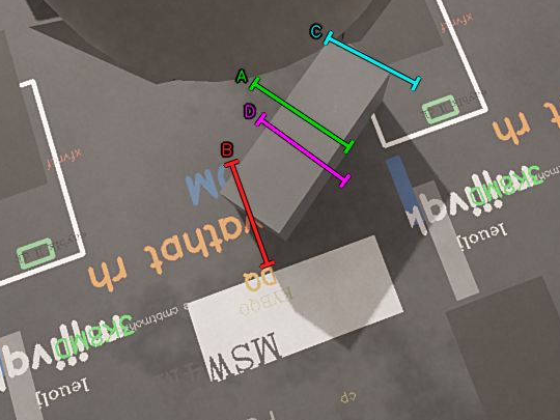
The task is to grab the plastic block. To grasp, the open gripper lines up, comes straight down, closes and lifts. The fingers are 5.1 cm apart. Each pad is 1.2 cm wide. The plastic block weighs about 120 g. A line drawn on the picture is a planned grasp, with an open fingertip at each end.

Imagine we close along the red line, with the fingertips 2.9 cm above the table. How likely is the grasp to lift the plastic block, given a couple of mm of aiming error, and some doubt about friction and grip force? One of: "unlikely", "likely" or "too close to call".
unlikely
